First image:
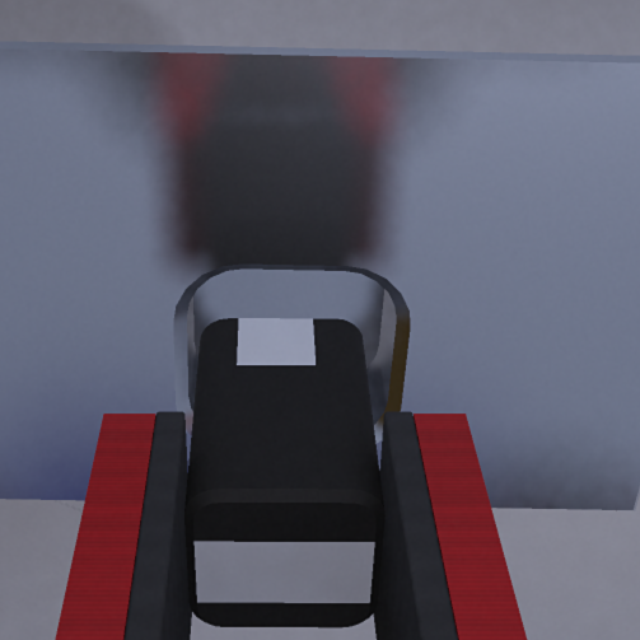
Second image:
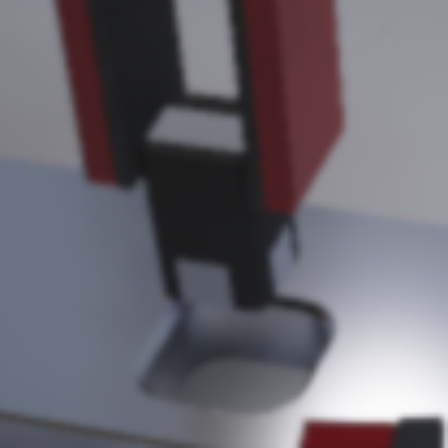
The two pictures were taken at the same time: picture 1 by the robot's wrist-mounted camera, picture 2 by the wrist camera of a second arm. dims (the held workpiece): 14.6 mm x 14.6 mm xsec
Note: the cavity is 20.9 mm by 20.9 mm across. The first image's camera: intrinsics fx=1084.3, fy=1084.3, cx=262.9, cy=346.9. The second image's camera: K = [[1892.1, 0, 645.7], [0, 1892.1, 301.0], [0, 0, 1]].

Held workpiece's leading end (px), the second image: (233, 274)
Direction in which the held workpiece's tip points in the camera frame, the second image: [-0.02, 0.75, 0.66]
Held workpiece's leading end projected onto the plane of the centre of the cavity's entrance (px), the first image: (279, 329)

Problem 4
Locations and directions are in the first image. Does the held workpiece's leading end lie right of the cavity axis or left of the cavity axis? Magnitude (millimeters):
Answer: Left, 0.9 mm
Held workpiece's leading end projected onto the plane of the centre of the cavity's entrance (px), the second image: (240, 325)
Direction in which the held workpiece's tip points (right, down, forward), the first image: [0.00, -0.57, 0.82]
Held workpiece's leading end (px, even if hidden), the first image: (280, 380)

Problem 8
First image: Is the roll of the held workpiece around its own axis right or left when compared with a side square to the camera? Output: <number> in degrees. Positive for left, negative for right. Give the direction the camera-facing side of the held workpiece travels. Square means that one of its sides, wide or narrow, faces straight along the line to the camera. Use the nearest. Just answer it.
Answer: -1
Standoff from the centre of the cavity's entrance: 8.7 mm

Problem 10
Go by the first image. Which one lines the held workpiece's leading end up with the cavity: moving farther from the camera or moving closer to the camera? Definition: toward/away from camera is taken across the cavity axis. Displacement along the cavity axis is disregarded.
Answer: Farther

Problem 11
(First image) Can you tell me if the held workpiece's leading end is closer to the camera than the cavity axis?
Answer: Yes

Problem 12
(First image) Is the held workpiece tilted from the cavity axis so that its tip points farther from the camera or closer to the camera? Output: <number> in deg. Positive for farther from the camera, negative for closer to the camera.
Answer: -2

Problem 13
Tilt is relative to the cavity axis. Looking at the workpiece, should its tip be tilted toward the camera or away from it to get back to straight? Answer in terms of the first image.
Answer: away
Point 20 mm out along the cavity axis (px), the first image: (294, 498)

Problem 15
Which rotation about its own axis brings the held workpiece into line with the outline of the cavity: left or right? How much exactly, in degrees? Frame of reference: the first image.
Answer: Right, 1 degree
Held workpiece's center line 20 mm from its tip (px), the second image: (213, 149)
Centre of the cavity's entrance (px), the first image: (290, 366)
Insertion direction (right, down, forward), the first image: [0.00, -0.55, 0.83]
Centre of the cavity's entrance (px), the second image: (236, 348)

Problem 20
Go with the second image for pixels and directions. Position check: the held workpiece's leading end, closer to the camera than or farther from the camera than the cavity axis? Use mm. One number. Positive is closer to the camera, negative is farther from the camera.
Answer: -4.4

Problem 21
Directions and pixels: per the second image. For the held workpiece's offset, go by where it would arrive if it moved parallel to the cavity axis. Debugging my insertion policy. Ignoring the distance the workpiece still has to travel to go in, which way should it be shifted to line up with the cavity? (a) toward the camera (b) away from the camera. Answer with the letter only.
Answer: a
